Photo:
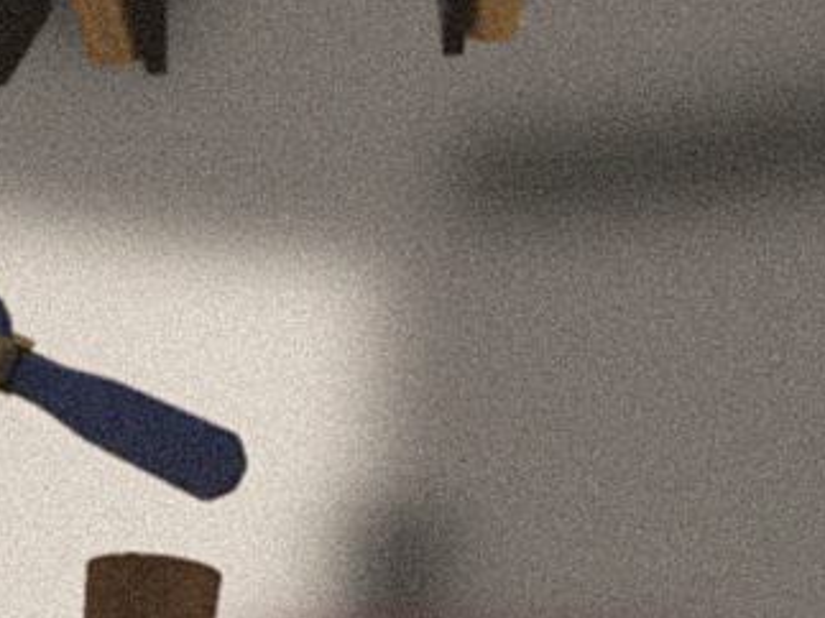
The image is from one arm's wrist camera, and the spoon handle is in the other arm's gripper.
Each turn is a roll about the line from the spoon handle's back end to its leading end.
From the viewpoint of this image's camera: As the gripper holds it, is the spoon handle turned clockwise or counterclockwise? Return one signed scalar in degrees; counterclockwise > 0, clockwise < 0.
-5
